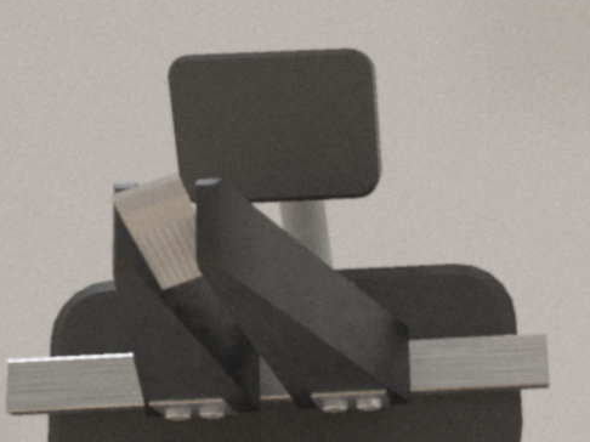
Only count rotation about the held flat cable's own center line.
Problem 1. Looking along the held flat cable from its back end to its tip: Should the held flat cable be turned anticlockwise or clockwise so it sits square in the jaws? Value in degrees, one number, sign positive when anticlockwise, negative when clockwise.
20
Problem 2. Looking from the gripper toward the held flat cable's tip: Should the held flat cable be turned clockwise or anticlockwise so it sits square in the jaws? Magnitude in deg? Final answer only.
20° anticlockwise
